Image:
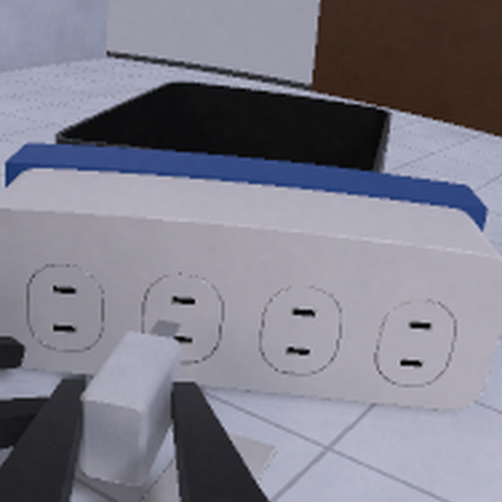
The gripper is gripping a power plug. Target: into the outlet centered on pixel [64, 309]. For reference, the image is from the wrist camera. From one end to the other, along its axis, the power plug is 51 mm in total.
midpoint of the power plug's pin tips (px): (167, 343)
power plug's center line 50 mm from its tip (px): (112, 442)
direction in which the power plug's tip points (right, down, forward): [0.26, -0.49, 0.83]
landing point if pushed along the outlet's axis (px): (172, 323)

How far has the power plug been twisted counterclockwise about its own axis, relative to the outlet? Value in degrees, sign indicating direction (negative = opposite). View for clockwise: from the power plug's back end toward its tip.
0

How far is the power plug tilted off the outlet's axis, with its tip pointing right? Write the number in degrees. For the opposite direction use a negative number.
8

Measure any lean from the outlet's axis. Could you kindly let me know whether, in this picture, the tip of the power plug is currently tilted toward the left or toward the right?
The tip is tilted toward the right.

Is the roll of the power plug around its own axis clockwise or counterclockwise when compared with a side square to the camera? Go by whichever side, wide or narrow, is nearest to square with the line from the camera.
counterclockwise

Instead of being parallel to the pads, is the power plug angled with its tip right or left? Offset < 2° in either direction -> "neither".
right

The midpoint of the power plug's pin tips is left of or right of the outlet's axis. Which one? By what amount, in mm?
right, 31 mm

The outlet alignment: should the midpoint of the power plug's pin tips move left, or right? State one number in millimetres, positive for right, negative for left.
-31
